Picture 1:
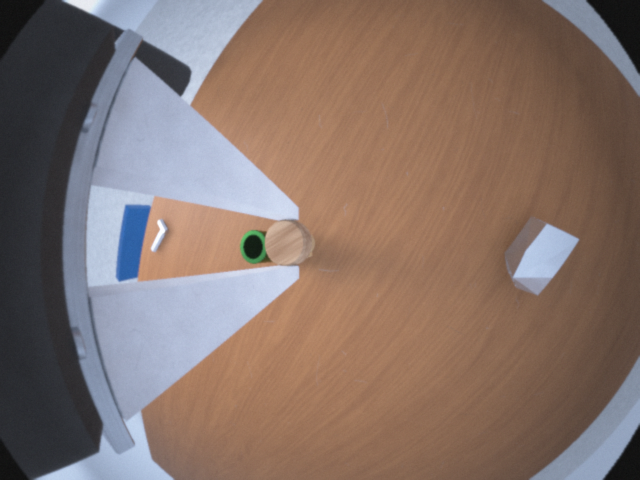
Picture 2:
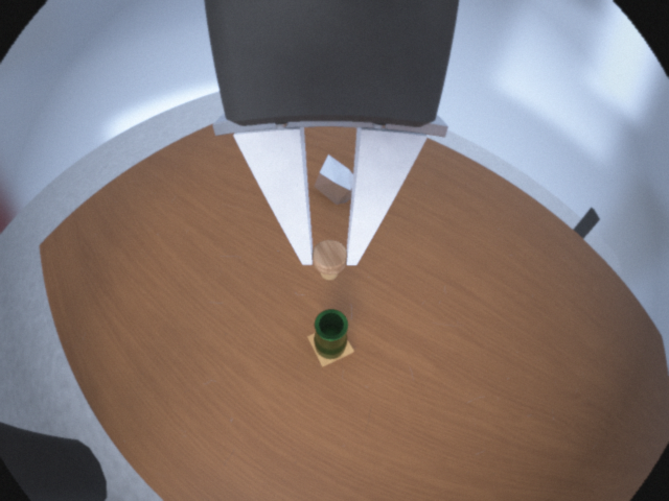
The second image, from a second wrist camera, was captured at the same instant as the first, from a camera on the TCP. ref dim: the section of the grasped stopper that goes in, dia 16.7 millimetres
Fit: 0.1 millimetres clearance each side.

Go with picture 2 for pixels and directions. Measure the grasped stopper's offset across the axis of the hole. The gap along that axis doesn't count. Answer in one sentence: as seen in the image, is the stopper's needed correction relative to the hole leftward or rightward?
Its needed correction is rightward.
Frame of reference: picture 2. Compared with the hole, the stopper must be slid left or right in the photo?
Right
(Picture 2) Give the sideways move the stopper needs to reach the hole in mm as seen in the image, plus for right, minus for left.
+2.3 mm
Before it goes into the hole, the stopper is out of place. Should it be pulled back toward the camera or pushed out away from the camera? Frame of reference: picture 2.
Pulled back
